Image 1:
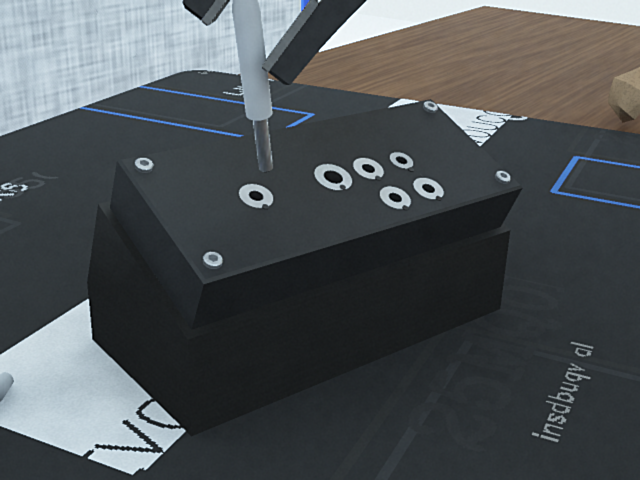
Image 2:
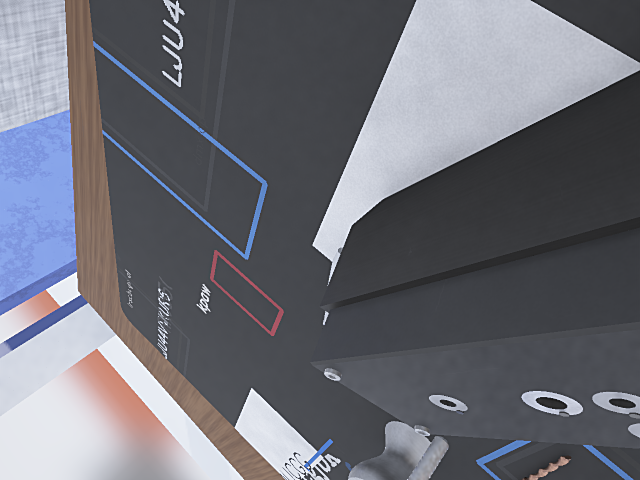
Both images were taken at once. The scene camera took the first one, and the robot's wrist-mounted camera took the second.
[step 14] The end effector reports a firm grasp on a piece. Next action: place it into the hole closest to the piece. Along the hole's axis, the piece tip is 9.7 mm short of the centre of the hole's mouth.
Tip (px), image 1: (266, 169)
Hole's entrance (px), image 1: (256, 195)
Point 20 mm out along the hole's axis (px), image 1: (272, 142)
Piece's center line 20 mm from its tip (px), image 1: (258, 107)
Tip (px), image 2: (443, 439)
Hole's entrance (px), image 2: (448, 403)
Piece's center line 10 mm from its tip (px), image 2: (421, 473)
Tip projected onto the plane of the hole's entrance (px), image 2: (450, 402)
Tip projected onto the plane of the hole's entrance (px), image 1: (258, 194)

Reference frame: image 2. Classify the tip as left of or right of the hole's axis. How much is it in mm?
1 mm right

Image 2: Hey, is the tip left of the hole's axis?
No

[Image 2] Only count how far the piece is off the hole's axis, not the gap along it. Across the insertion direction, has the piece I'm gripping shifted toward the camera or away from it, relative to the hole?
It has shifted toward the camera.

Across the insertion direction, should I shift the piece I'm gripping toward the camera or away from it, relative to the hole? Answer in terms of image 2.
I should shift it away from the camera.
